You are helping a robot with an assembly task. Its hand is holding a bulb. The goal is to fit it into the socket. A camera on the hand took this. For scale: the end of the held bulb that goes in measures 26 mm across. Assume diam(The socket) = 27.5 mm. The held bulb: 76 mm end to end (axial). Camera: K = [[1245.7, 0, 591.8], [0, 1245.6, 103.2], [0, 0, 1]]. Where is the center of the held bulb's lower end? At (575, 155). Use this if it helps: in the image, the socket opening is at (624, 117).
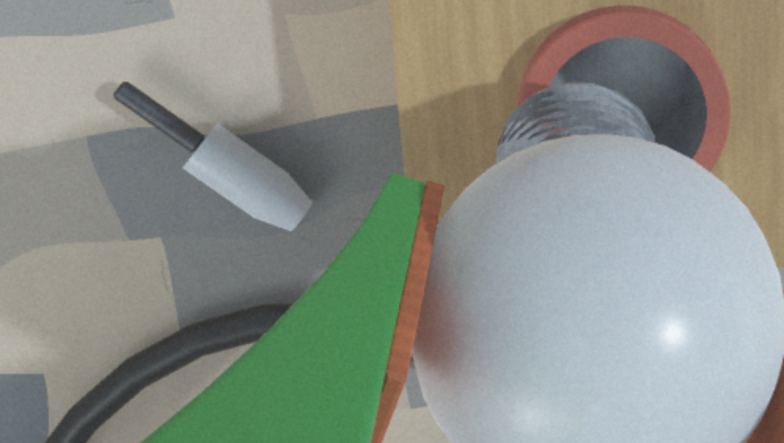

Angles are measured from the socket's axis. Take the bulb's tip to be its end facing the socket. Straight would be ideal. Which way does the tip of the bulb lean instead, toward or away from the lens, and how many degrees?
Toward the lens, 2°
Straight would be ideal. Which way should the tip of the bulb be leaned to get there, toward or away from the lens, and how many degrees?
Away from the lens, 2°
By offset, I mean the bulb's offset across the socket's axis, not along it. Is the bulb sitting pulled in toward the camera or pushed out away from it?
Pushed out away from the camera, 1.9 mm.
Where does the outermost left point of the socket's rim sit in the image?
(544, 134)
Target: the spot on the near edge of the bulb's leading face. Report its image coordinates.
(560, 86)
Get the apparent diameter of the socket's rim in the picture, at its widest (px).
165
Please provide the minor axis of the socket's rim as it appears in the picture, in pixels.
156
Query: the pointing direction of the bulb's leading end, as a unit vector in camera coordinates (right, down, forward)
[-0.06, -0.32, 0.94]
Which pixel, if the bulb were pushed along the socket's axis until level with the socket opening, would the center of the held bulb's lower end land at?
(573, 139)
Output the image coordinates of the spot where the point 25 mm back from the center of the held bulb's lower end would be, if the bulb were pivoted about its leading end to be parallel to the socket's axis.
(583, 212)
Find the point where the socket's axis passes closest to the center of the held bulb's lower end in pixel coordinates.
(629, 132)
